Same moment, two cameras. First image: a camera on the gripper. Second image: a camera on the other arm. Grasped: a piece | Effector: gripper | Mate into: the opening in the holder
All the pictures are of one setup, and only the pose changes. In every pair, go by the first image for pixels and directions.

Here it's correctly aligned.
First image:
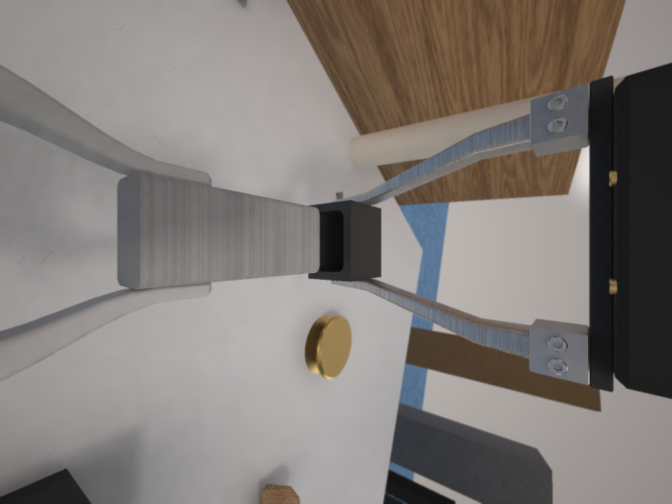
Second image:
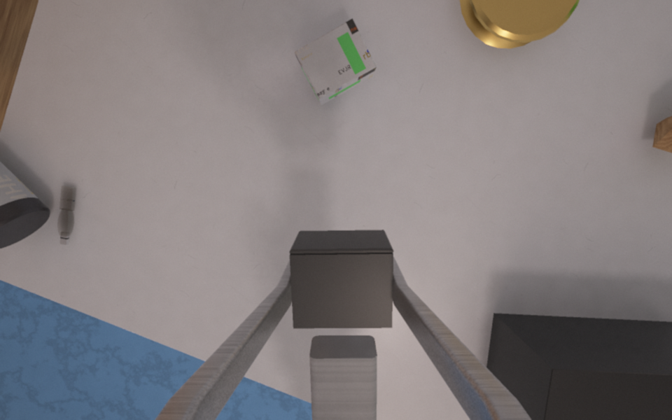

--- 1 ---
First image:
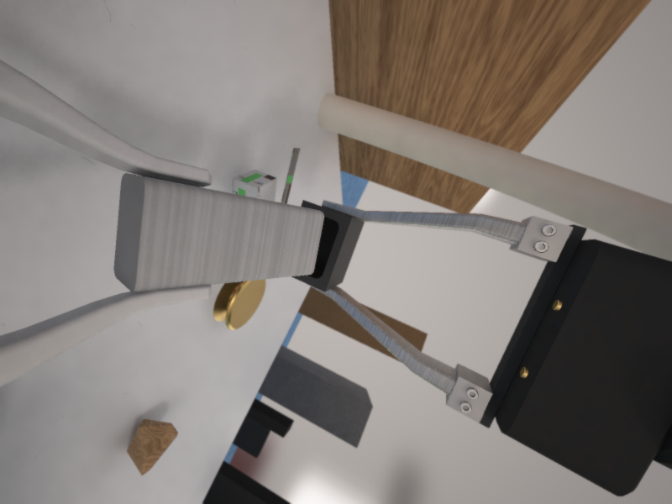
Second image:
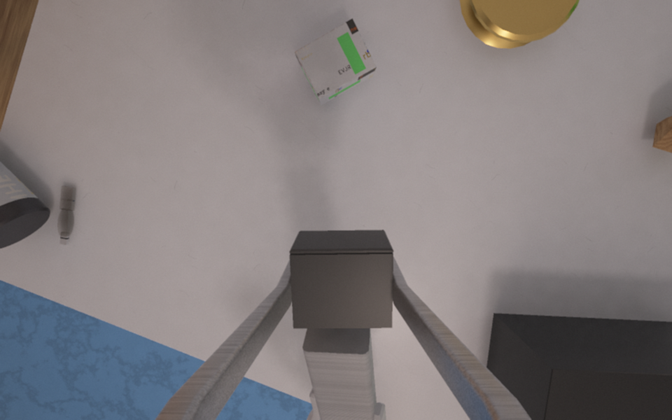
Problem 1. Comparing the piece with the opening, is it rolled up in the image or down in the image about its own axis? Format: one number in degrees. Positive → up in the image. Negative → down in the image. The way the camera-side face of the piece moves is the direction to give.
7
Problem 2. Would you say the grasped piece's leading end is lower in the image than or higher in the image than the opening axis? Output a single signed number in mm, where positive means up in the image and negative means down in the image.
3.1
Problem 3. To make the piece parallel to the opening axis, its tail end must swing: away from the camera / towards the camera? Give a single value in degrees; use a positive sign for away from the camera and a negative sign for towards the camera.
-19
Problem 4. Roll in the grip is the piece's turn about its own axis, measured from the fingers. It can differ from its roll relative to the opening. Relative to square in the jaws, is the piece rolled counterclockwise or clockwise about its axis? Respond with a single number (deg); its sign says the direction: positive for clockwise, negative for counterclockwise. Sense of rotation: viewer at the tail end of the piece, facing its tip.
14
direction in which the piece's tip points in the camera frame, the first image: [0.59, 0.00, 0.81]
